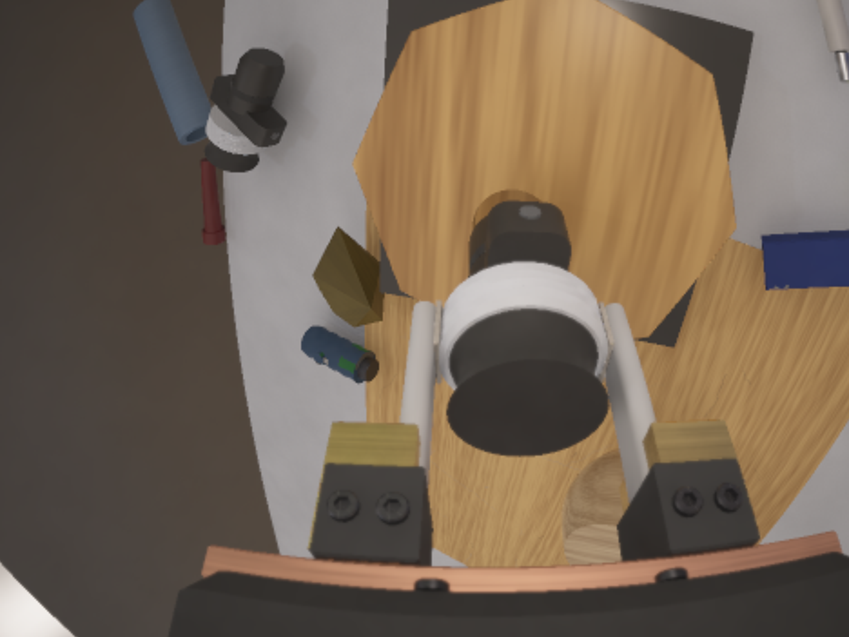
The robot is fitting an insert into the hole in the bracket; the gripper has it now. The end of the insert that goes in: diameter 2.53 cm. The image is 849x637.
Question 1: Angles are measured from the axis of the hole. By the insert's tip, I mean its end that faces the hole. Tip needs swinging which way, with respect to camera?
Away from the camera.

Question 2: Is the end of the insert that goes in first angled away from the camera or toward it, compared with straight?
toward

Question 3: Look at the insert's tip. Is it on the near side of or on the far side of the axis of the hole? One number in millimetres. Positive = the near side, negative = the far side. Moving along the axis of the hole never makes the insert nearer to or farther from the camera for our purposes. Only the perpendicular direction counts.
-0.1

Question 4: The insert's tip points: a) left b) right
a

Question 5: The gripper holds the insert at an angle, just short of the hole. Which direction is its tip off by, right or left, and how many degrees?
Left, 15.4 degrees

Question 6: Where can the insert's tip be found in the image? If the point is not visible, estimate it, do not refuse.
[511, 235]

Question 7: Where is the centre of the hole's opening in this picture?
[513, 229]

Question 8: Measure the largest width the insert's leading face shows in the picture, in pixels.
66

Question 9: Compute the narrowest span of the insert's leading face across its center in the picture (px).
55

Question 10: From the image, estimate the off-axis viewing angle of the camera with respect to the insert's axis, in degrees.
33.7

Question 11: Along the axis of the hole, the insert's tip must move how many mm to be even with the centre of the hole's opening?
4.9 mm

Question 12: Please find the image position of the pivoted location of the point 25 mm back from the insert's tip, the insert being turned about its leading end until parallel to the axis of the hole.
[497, 267]

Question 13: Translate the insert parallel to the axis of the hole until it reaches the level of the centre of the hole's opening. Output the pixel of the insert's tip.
[513, 229]
